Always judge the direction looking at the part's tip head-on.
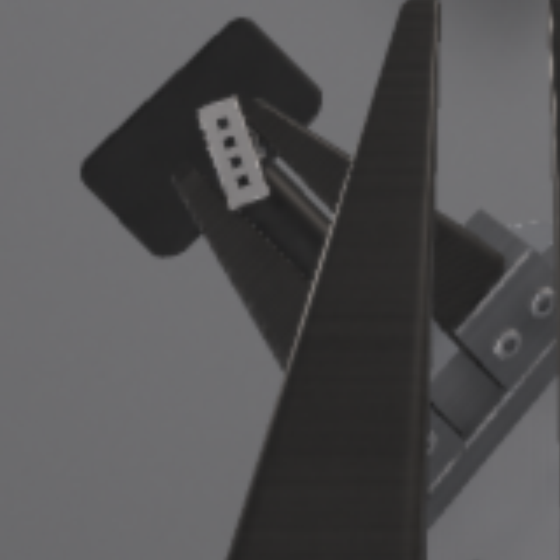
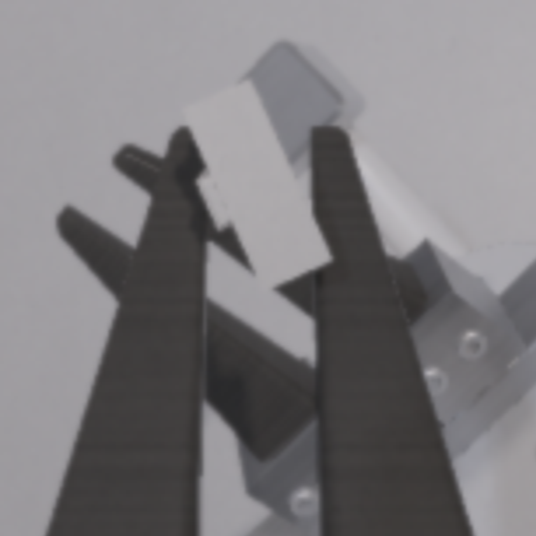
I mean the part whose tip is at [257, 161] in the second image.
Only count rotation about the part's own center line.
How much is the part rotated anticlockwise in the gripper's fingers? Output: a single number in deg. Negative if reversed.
-24
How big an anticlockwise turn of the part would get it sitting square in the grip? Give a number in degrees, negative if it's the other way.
24
